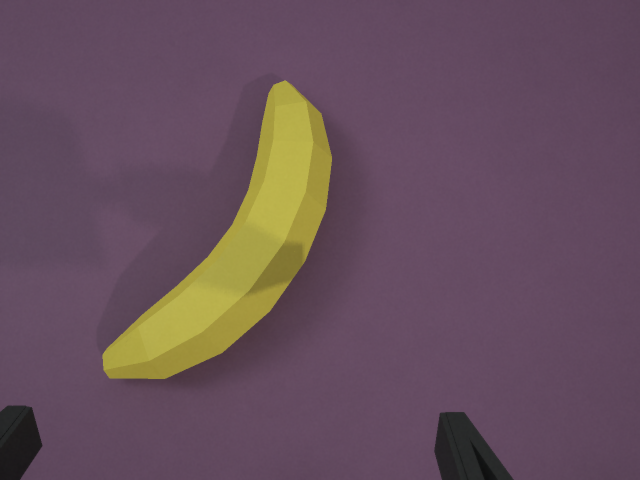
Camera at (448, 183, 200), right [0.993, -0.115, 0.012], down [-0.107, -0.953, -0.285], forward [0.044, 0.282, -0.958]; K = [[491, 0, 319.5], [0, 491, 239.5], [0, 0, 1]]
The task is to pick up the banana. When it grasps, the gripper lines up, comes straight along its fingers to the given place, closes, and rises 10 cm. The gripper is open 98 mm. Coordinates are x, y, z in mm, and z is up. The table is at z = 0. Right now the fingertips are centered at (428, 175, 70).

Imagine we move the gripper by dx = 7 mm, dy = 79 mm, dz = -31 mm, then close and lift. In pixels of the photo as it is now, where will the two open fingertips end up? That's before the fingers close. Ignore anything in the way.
(115, 179) and (393, 184)

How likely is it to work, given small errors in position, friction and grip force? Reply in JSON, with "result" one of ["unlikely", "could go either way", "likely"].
{"result": "unlikely"}

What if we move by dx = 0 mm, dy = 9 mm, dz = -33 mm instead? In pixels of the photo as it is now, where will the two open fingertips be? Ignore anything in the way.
(95, 386) and (406, 391)

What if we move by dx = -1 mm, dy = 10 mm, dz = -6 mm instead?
(49, 383) and (421, 389)
